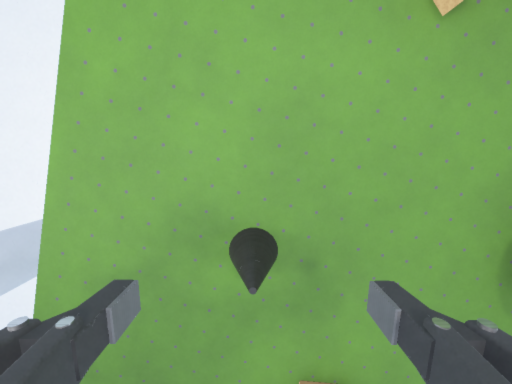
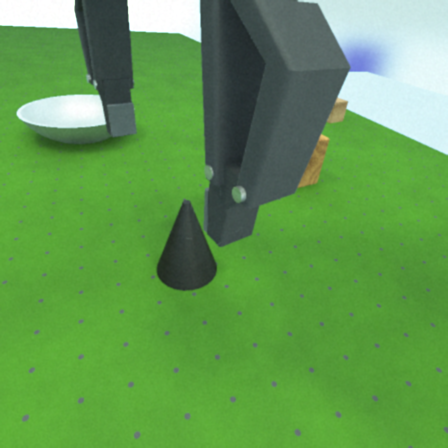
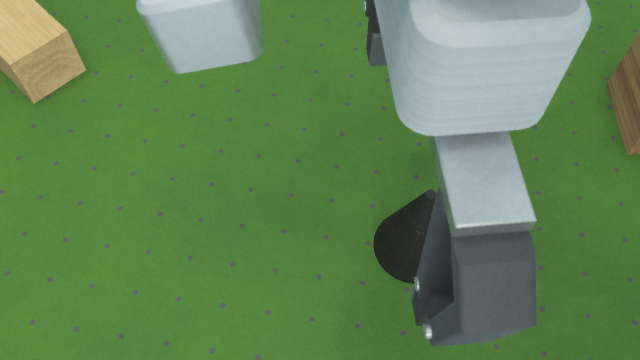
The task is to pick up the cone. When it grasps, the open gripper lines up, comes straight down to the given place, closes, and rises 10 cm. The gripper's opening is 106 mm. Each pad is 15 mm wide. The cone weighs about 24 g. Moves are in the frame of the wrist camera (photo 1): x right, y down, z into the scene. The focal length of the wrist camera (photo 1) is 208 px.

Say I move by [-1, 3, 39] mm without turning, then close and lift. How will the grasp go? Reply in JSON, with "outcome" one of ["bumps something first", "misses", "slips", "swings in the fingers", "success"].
{"outcome": "success"}
